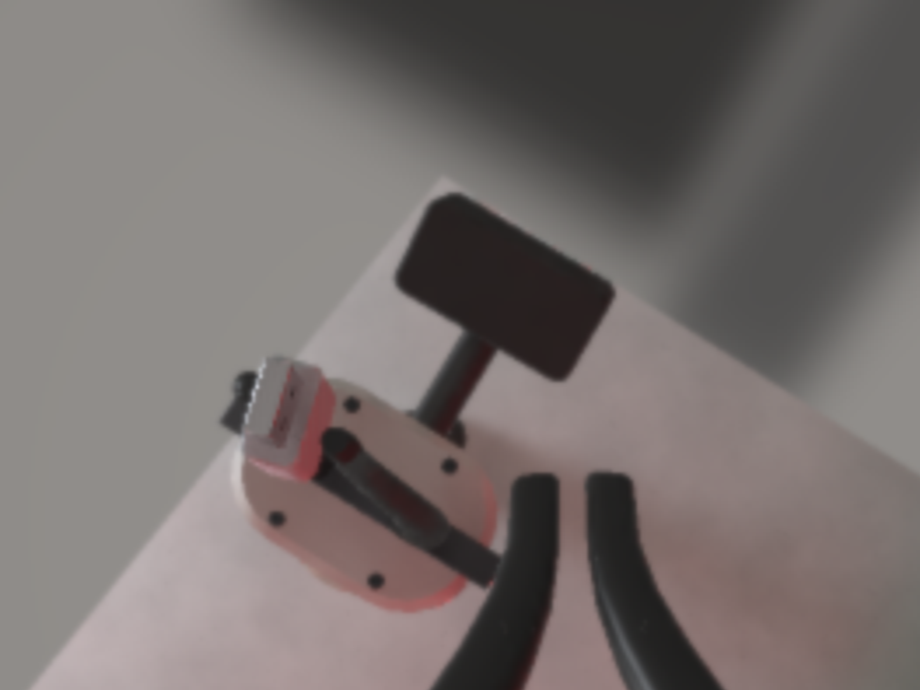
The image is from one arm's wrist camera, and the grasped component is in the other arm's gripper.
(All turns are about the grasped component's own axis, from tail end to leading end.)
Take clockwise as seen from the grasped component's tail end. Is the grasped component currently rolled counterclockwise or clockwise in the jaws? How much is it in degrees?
clockwise, 16 degrees
